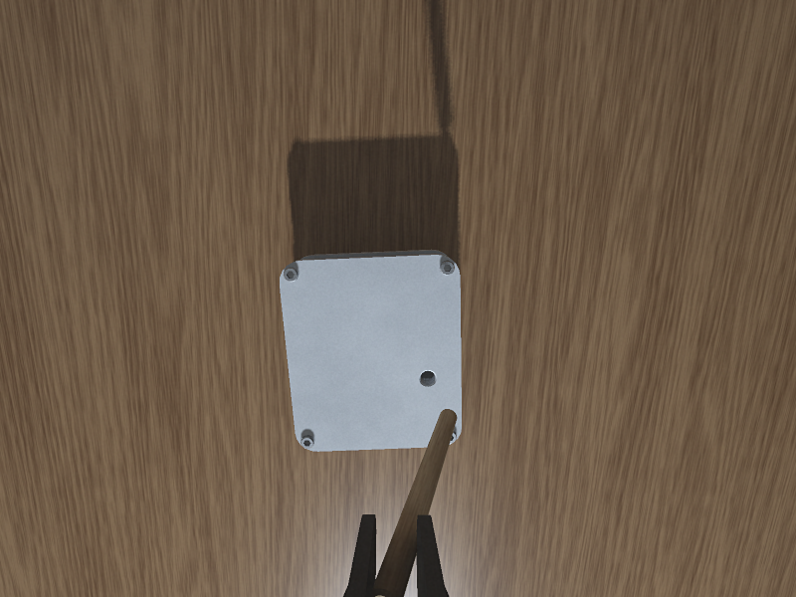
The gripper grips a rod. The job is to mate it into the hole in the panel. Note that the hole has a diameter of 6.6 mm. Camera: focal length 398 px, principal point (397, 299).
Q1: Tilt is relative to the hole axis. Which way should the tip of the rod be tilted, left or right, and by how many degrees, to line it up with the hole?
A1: Left, 17 degrees
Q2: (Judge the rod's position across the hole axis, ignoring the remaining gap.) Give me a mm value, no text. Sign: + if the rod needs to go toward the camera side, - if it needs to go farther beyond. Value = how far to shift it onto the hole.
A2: 3.2
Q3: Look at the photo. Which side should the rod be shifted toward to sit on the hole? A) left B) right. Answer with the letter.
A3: A
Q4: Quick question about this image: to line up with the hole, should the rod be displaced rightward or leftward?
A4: It should be displaced leftward.
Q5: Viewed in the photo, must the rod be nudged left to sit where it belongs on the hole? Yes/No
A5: Yes
